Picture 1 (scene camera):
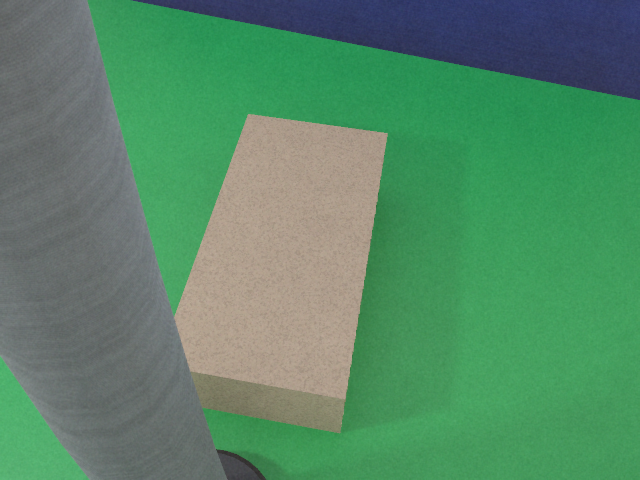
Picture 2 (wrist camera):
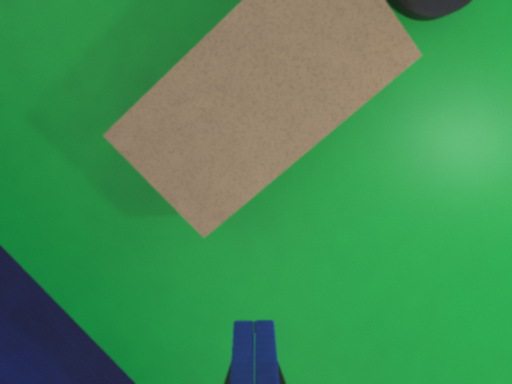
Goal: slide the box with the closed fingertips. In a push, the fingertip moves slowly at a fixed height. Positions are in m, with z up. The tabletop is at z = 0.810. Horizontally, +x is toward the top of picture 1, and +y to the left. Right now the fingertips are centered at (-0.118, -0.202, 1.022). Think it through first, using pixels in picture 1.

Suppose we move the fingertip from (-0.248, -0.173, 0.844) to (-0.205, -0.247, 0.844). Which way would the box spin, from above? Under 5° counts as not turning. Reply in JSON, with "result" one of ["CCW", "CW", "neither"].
Center of mass: (289, 258)
Path: (163, 321) to (275, 269)
Looking along the push, its line passes 0.004 m right of the center of mass.
The fingertip meets that side 40° from head-on, so it slides along it, and the force ends up right of the center of mass.
That turns it counterclockwise.
Answer: {"result": "CCW"}
